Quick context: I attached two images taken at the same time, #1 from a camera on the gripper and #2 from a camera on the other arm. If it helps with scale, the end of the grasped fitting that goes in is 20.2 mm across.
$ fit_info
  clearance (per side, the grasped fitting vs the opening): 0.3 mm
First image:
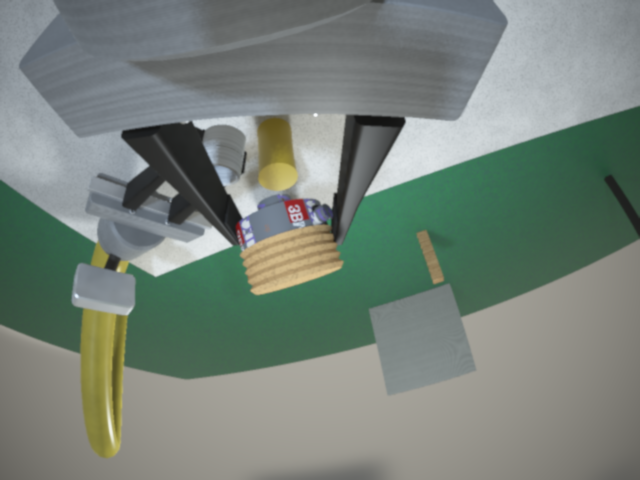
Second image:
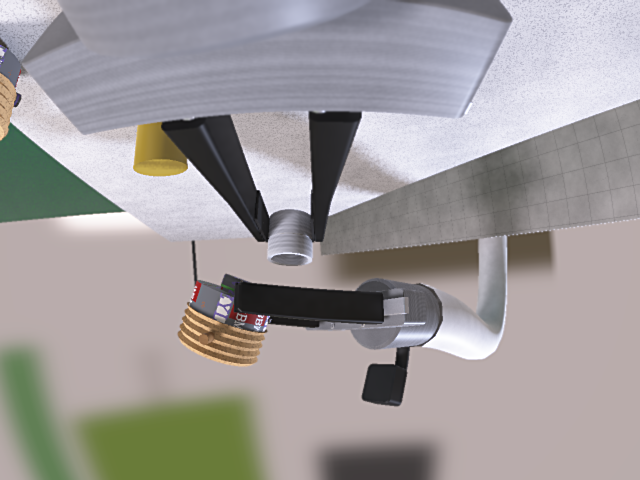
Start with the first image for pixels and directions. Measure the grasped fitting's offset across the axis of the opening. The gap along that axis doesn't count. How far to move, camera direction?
6.5 mm toward the camera.
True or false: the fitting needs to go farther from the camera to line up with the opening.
False
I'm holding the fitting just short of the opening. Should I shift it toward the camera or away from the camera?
I should shift it toward the camera.
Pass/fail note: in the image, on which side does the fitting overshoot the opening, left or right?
Right
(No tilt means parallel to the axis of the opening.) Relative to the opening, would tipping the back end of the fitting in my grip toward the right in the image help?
No
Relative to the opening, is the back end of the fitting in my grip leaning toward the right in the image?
Yes
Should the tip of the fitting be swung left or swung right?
It should be swung right.
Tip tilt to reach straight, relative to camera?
2° away from the camera.
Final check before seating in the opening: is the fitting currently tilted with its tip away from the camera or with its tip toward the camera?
It is tilted with its tip 2° toward the camera.
